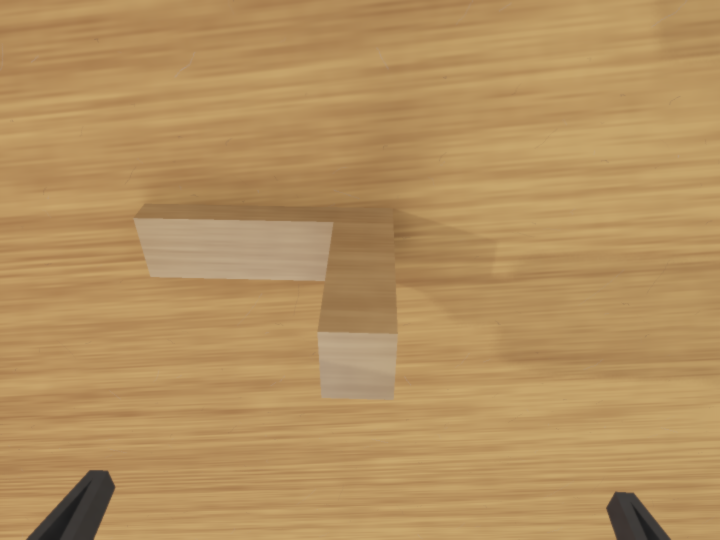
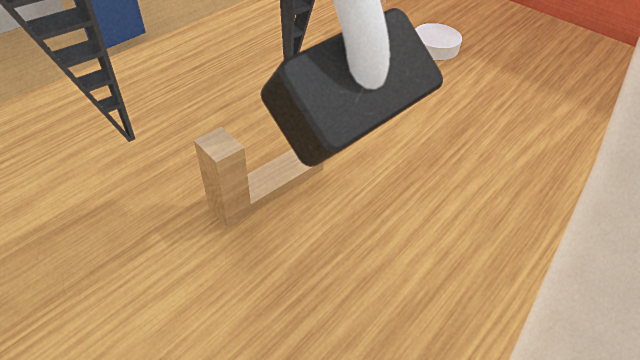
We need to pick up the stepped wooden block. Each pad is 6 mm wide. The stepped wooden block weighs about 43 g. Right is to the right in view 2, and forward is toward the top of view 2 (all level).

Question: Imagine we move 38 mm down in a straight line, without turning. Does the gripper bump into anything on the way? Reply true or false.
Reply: false
